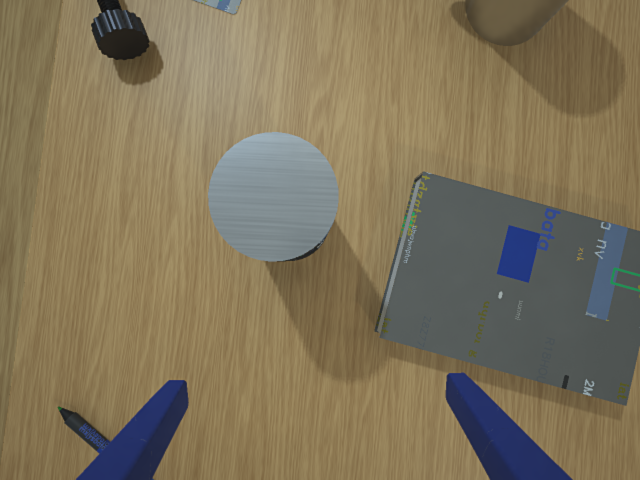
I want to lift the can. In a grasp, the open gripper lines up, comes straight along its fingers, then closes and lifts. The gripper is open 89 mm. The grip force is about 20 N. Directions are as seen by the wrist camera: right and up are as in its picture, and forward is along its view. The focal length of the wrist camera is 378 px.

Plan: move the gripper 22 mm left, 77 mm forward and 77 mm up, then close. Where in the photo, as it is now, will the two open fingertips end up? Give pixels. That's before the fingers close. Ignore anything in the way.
(197, 195) and (360, 192)

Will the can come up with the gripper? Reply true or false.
true

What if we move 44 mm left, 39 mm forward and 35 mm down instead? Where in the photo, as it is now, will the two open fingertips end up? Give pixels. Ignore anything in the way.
(119, 437) and (318, 431)

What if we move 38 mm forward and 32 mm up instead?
(217, 286) and (417, 282)

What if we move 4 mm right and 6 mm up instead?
(198, 374) and (456, 367)
